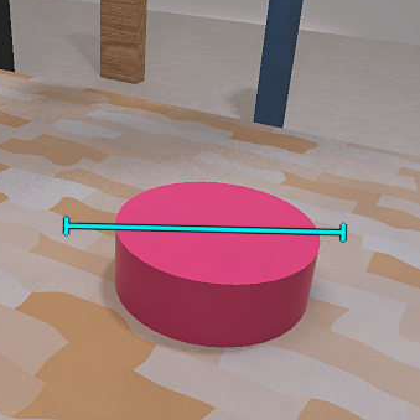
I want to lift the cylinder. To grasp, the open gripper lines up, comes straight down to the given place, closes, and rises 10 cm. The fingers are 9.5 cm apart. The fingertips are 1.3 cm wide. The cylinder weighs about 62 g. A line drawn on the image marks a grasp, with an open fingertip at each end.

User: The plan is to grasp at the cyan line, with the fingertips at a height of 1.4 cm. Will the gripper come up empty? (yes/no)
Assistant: no
